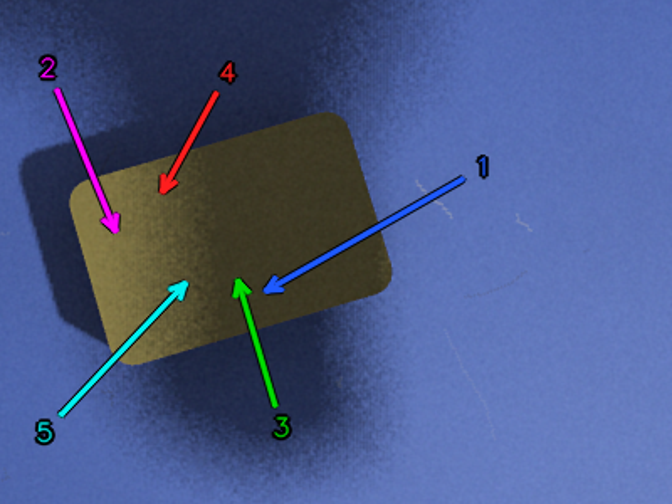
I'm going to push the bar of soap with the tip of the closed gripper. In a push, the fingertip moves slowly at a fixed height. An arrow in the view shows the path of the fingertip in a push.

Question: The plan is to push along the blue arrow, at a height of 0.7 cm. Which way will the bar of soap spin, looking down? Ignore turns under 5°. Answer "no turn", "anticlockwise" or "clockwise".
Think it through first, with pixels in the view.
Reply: The push goes from (462, 179) to (266, 290).
In the view, it goes mostly left.
The center of mass is at (226, 236).
The push's line passes below the center of mass.
Pushing left, below the center of mass, turns it clockwise.
Answer: clockwise
